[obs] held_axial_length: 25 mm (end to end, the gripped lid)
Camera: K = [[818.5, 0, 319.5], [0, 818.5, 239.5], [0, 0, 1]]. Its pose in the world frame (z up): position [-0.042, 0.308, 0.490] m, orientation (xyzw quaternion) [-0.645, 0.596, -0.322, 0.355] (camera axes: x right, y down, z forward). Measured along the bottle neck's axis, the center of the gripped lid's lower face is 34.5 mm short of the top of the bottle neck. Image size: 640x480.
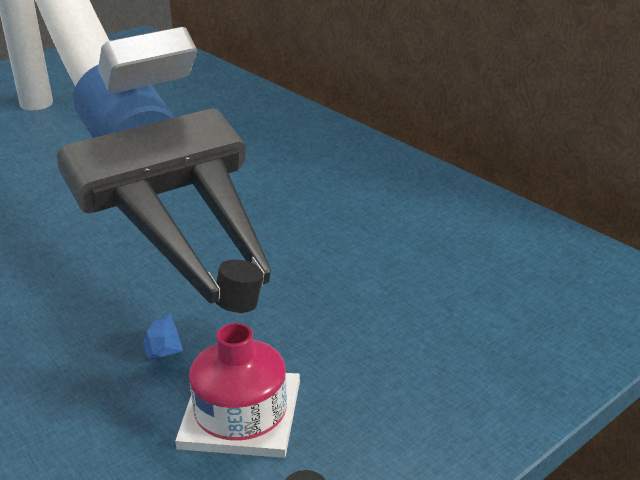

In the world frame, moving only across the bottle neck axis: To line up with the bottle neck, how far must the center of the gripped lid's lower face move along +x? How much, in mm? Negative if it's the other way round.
4.5

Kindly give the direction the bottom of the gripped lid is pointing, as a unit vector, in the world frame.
[-0.13, 0.21, -0.97]

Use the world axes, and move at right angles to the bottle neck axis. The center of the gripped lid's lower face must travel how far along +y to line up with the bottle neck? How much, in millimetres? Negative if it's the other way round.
3.7

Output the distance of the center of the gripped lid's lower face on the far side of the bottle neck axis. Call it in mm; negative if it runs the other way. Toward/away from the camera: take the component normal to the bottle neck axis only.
-5.2

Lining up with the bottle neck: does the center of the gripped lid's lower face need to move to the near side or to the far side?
Far side

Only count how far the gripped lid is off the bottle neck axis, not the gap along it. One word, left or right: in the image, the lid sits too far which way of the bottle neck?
right

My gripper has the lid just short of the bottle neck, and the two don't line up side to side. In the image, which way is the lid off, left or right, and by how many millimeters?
Right, 2.6 mm

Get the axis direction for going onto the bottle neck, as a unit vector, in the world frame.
[0.00, 0.00, -1.00]

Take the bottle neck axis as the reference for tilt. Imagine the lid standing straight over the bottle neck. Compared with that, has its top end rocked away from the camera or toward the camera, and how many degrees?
Away from the camera, 4.5 degrees.

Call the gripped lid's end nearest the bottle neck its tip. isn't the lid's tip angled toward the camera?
yes

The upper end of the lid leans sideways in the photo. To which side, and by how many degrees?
Right, 13.5°

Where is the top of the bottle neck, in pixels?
(234, 333)

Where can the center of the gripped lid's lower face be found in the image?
(235, 300)

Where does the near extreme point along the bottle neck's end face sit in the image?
(235, 345)

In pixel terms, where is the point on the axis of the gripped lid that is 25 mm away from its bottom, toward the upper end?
(241, 271)

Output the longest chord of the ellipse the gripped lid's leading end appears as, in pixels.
44 px

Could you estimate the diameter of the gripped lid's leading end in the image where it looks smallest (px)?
23 px

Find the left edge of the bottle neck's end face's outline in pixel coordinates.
(217, 335)

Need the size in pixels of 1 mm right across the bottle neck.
1.3

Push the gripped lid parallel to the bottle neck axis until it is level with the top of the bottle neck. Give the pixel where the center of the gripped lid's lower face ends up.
(238, 338)
